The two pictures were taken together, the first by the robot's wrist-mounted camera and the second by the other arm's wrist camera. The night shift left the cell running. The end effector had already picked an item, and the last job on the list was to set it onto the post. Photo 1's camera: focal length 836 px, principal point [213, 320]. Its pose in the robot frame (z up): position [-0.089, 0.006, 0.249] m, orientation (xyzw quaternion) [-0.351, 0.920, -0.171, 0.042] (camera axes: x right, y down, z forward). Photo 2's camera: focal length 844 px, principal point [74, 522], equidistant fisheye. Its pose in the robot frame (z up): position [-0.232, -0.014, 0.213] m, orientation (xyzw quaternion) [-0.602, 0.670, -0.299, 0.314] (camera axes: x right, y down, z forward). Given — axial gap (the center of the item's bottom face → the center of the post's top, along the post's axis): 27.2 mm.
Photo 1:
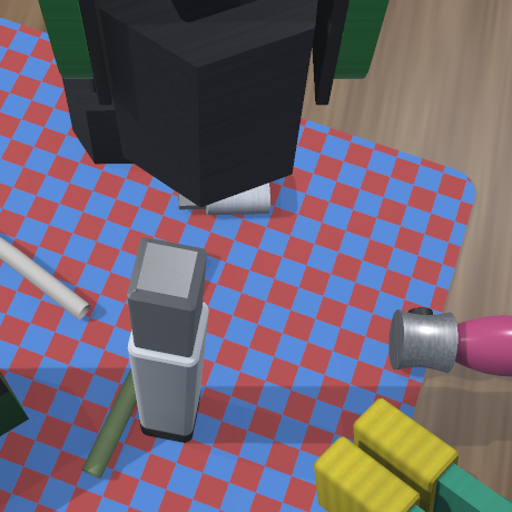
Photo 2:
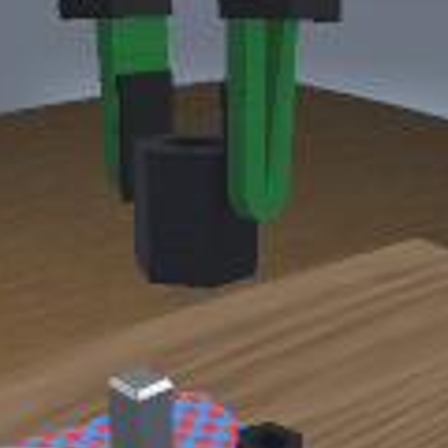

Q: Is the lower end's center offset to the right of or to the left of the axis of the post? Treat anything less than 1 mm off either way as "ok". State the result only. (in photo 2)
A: Right

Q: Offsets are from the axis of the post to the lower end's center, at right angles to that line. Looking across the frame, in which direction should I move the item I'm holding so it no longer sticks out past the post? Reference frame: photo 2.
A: To the left.

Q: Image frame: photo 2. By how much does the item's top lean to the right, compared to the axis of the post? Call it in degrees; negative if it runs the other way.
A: 0

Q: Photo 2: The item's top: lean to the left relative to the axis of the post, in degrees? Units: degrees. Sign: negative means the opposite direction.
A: 0

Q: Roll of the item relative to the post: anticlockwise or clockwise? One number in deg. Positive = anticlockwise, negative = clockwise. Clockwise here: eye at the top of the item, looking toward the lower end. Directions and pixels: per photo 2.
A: 34

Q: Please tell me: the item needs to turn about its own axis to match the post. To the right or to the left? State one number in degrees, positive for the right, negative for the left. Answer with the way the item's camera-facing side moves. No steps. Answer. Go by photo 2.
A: -34

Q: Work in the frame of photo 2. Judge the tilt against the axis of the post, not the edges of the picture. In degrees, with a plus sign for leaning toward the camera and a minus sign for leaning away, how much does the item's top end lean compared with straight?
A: -4°

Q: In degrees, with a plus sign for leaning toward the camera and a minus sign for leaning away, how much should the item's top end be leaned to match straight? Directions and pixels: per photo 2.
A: +4°

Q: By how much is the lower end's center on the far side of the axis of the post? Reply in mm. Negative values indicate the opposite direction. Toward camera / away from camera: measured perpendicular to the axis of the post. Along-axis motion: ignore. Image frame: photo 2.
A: 5.4

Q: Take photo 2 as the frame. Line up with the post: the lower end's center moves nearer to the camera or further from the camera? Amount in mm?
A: 5.4 mm nearer
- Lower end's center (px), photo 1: [213, 126]
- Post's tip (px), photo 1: [167, 269]
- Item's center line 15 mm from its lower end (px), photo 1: [213, 61]
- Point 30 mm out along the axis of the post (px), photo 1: [165, 188]
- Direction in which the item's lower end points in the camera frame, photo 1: [0.00, 0.39, 0.92]
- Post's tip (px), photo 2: [140, 378]
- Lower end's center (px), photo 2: [195, 269]
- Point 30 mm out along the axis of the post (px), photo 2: [137, 267]
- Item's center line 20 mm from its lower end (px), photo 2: [194, 189]
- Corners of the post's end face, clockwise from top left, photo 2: [111, 376], [143, 364], [169, 379], [137, 392]
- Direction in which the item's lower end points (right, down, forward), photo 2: [0.05, 0.82, 0.57]
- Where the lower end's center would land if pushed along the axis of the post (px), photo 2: [194, 367]
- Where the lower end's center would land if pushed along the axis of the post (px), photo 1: [207, 207]
